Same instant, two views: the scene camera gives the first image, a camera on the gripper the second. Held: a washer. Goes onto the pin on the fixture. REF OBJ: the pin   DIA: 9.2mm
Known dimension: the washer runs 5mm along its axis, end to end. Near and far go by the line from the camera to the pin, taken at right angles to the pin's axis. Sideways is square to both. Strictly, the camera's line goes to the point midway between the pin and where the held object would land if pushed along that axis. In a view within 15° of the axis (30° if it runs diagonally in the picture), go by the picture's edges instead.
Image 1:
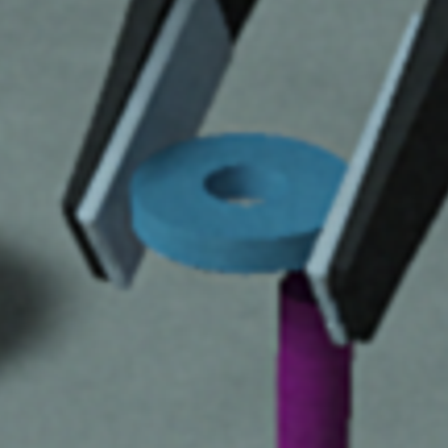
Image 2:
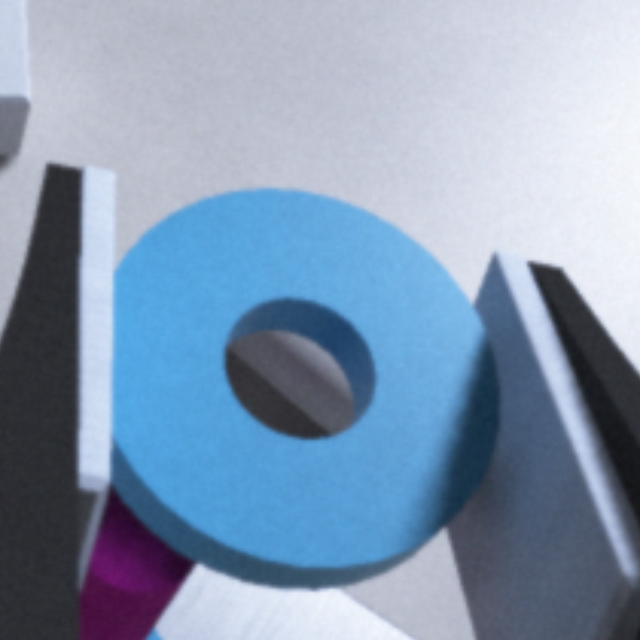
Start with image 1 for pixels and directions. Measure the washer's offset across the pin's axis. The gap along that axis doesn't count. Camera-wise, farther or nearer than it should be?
Nearer
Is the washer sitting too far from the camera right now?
No
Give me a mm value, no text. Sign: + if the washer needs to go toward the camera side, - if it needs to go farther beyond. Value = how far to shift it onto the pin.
-3
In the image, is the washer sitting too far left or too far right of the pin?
Left
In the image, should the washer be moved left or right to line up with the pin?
Right
